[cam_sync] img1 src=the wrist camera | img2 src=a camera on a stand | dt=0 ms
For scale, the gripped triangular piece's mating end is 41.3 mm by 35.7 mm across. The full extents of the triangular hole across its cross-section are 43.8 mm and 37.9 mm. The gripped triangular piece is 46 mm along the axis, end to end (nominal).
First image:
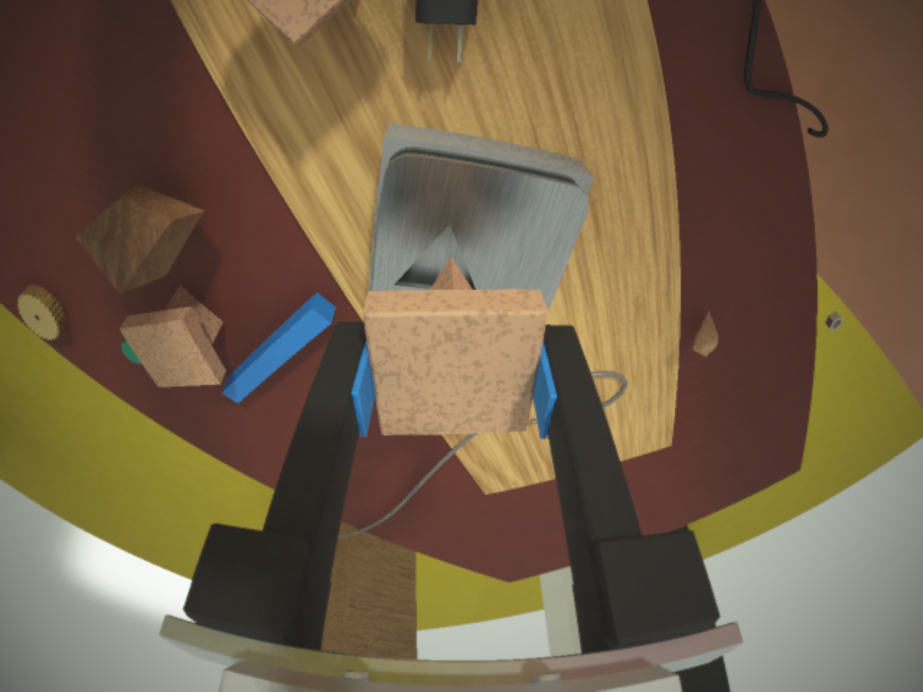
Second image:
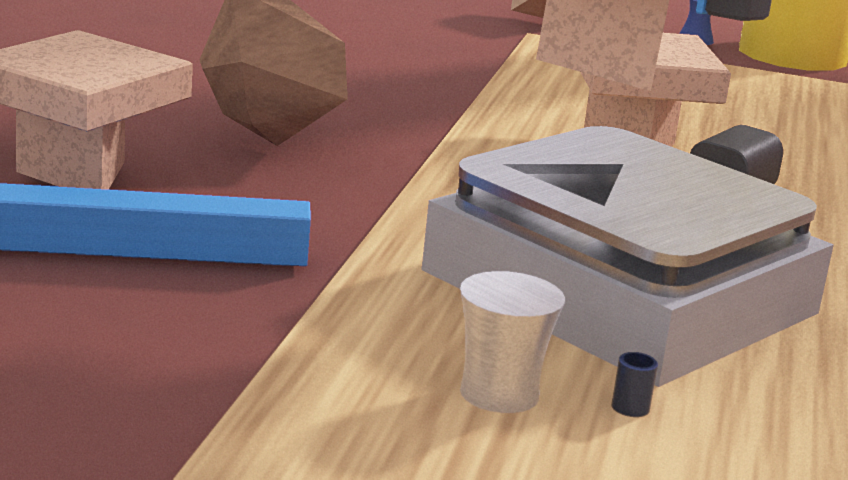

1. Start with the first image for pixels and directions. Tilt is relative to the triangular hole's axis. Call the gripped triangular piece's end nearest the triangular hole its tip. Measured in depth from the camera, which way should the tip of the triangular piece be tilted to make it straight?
Toward the camera

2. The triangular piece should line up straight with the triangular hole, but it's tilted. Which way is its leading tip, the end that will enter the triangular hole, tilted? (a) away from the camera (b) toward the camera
a

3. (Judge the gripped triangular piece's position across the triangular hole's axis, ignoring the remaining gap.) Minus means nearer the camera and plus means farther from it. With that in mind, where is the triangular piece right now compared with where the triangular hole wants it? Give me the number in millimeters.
-5 mm

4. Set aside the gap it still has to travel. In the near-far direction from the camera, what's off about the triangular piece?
It's too near the camera.

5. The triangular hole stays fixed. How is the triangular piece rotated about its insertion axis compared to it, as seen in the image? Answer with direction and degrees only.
counterclockwise 10 degrees

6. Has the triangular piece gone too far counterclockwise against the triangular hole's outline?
Yes

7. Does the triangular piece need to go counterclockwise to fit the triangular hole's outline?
No

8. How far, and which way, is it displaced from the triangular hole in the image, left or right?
4 mm right

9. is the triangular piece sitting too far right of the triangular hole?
yes
